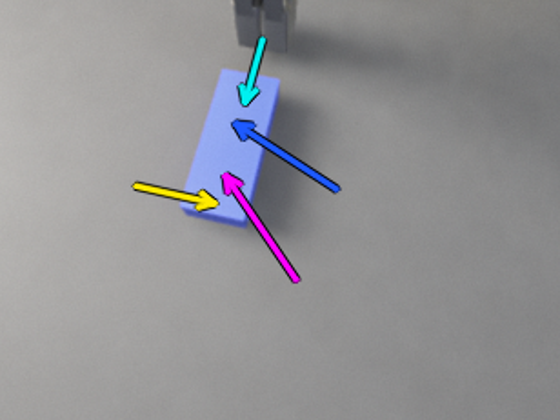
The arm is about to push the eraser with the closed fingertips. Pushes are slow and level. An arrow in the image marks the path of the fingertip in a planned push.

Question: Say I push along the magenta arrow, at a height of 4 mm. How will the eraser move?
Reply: It slides, and turns clockwise by about 40° (seen from above).
